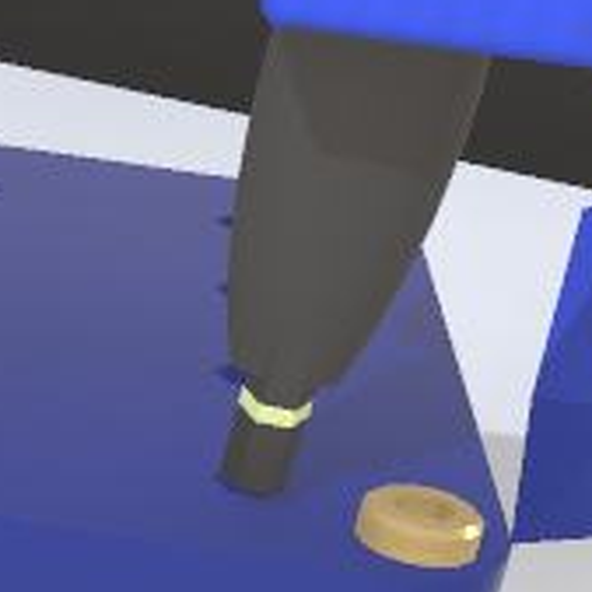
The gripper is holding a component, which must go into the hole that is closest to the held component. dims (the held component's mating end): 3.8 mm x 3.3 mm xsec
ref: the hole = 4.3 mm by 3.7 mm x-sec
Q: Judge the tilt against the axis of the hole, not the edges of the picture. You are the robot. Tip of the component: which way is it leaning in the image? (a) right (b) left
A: b
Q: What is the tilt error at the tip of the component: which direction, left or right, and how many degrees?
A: Left, 4°
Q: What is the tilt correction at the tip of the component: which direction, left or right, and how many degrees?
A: Right, 4°
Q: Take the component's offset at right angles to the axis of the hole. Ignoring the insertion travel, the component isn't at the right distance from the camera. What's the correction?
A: Move it farther from the camera.
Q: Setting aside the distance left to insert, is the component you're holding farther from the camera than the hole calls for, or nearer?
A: Nearer
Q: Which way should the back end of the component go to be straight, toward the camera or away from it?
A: Away from the camera, by 9°.
